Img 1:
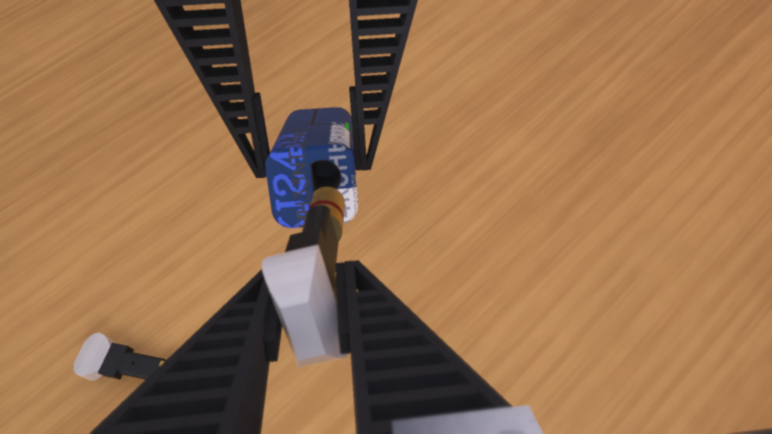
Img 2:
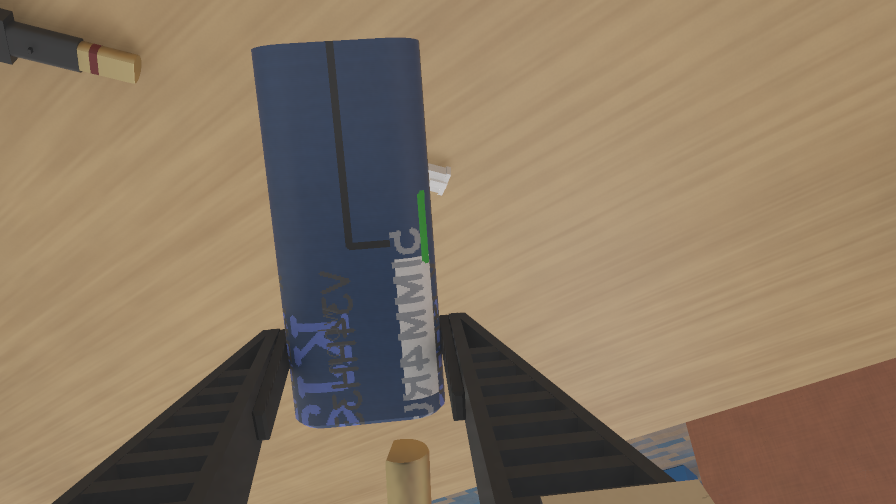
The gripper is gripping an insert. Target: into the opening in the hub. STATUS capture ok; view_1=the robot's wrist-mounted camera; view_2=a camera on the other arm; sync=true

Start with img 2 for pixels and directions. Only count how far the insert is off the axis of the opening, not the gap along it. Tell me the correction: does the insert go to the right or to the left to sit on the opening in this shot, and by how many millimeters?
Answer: To the left, 1.6 millimeters
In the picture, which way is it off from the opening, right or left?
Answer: right
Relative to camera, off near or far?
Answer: Far
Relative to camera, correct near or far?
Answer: Near
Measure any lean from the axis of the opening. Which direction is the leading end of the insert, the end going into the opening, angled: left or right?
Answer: right
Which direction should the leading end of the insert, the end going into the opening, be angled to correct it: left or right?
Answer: left
